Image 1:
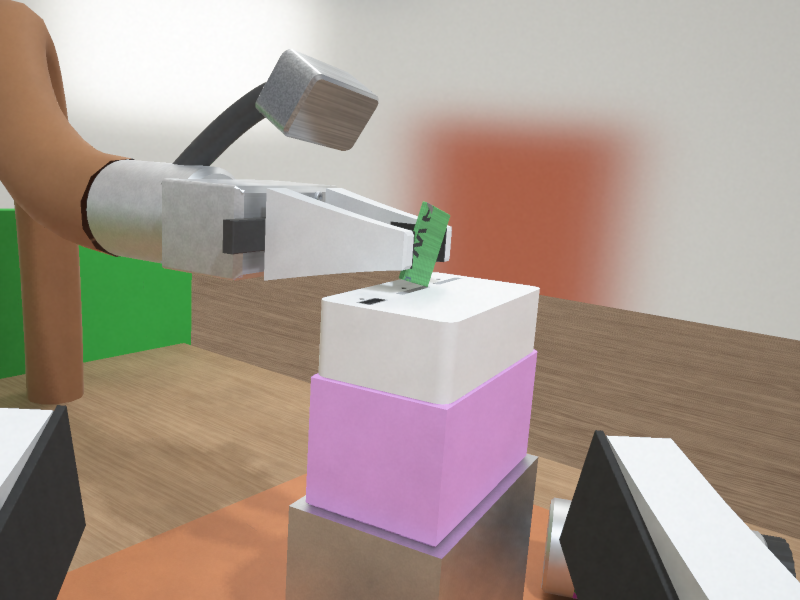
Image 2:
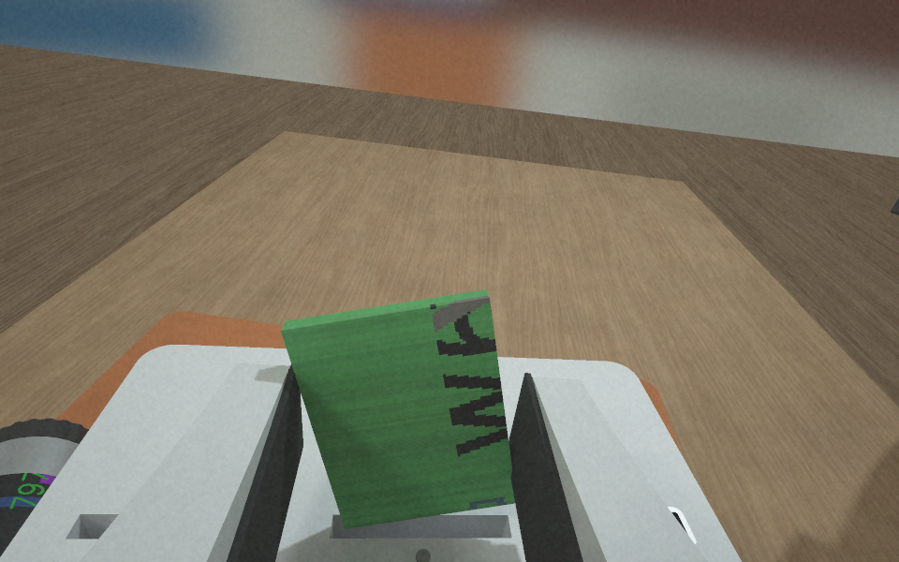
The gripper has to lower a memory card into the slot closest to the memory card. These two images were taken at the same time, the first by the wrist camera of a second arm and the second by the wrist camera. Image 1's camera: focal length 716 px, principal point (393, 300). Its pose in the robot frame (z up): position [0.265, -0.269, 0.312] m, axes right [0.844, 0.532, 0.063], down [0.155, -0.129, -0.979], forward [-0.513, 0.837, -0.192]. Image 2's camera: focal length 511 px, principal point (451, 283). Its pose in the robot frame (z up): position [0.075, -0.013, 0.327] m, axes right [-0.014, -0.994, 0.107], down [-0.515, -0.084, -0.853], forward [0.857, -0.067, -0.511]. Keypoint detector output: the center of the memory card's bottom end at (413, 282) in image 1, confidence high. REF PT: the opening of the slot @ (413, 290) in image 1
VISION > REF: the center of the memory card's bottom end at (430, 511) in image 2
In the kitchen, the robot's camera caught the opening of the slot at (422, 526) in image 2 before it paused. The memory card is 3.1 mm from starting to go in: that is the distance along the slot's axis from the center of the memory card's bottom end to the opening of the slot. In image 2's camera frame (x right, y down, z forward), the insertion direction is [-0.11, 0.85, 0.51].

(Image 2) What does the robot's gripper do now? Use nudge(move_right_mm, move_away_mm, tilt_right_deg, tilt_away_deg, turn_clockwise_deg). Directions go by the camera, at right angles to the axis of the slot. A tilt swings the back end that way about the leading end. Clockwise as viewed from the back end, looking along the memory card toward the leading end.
nudge(-0.9, -0.3, 15, -6, -1)
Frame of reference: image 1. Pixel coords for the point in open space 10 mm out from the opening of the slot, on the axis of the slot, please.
(415, 266)
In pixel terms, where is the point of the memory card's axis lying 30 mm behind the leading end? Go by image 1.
(435, 213)
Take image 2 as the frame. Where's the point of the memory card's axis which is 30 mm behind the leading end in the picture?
(388, 323)
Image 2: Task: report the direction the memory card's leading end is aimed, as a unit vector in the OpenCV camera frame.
[0.15, 0.91, 0.40]
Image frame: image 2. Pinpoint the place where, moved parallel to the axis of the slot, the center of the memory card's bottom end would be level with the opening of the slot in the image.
(428, 525)
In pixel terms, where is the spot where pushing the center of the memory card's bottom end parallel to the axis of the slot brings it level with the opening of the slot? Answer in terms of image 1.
(413, 290)
